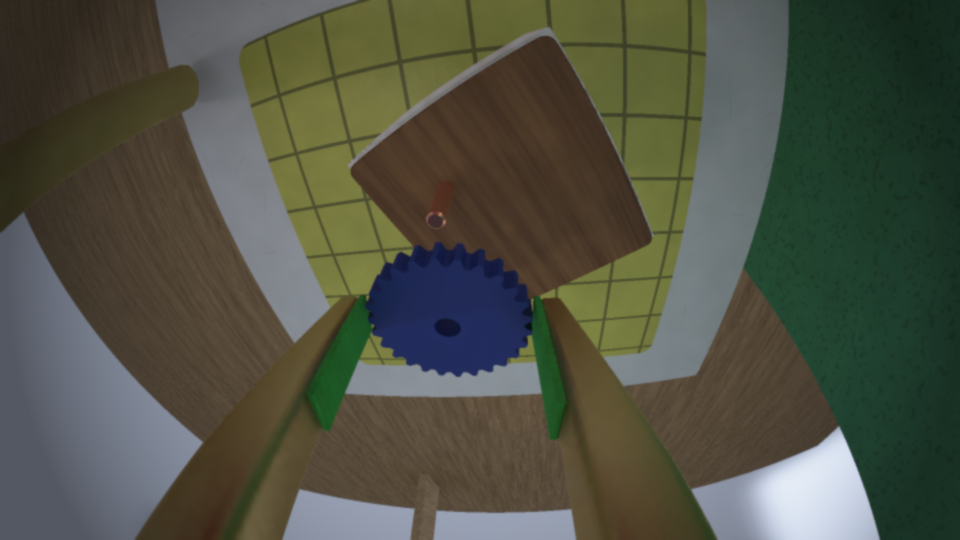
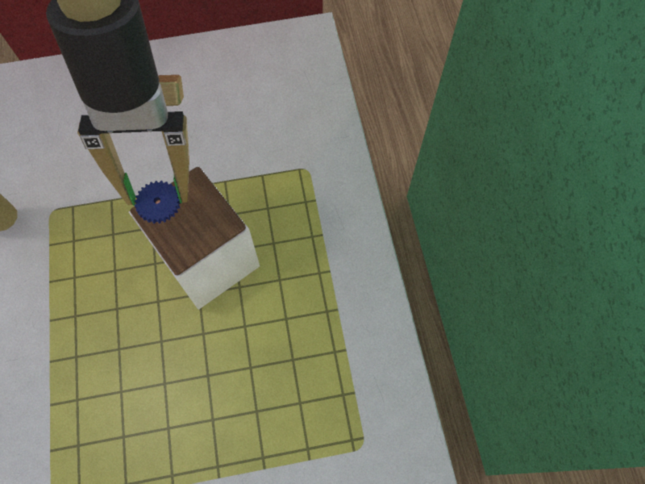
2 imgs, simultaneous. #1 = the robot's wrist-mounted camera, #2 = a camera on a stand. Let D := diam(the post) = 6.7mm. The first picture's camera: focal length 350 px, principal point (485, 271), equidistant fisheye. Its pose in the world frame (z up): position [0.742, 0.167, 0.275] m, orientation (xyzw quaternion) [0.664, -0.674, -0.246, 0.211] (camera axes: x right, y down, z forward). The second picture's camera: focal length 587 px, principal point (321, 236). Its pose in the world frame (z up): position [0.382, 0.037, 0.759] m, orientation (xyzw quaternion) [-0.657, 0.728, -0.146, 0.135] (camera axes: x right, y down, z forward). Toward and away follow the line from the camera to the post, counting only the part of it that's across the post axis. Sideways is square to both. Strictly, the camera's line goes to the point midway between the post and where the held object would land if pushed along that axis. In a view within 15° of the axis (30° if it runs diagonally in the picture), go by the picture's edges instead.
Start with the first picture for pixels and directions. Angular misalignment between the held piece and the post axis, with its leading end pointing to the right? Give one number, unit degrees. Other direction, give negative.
0

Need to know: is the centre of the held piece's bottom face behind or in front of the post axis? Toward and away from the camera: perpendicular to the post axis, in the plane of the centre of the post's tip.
behind

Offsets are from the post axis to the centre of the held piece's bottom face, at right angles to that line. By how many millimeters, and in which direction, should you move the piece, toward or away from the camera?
11.6 mm toward the camera

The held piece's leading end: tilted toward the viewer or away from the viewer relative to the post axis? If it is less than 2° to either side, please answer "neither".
neither

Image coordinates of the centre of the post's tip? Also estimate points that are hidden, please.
(435, 221)

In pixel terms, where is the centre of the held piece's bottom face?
(450, 310)

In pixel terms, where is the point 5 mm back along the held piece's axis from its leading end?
(448, 322)

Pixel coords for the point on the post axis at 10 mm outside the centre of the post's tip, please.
(430, 237)

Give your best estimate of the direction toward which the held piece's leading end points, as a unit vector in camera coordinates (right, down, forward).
[0.04, -0.61, 0.79]

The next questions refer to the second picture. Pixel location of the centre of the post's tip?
(158, 203)

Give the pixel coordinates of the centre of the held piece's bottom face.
(158, 203)

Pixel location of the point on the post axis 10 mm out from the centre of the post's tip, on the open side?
(156, 199)

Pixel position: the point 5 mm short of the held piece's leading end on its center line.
(157, 201)

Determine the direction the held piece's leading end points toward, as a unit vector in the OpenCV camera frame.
[0.01, 0.39, 0.92]

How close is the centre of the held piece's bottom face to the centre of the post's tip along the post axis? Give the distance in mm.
27.3 mm

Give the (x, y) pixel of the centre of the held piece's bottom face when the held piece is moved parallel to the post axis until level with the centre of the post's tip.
(165, 214)

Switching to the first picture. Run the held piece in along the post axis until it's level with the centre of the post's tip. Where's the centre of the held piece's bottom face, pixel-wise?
(459, 256)
